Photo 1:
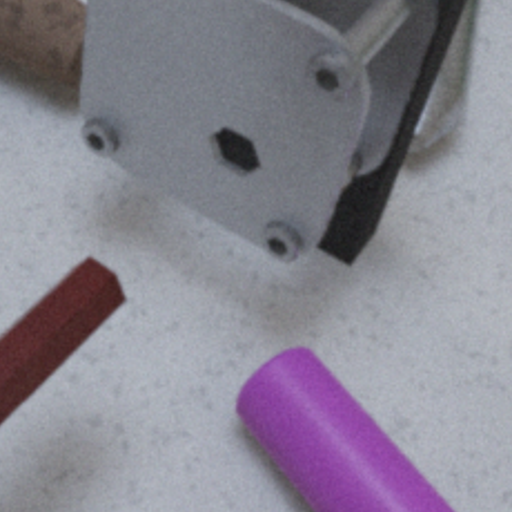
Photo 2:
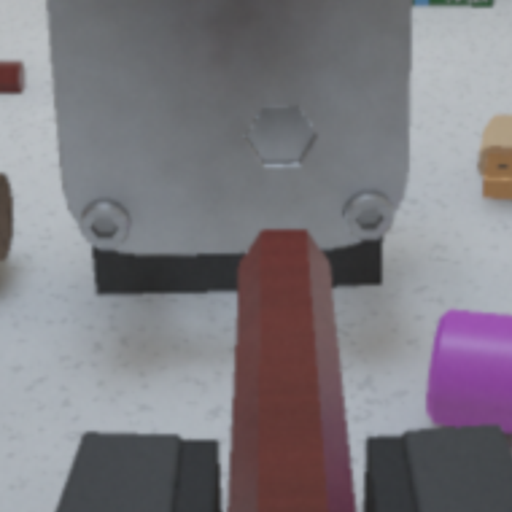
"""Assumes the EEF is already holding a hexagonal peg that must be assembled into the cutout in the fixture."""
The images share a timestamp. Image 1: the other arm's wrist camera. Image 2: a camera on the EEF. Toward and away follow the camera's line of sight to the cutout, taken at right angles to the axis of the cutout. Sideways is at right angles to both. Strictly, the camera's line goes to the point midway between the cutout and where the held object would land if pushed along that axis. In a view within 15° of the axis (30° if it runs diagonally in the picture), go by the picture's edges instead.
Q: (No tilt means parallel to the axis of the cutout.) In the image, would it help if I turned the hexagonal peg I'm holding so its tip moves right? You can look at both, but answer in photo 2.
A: No
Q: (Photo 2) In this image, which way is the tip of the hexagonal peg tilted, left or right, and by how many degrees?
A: Right, 3 degrees
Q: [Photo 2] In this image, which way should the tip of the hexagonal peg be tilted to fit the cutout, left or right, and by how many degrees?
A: Left, 3 degrees
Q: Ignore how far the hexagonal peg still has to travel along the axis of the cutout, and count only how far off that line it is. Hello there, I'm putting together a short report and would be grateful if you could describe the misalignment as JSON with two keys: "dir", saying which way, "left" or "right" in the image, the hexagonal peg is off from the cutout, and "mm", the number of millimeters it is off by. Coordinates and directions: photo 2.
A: {"dir": "left", "mm": 1.7}
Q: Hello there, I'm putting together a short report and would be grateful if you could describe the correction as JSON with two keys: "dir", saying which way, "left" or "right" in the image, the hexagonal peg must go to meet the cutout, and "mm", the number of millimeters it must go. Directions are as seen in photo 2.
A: {"dir": "right", "mm": 1.7}
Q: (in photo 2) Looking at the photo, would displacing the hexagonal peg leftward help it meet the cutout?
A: No
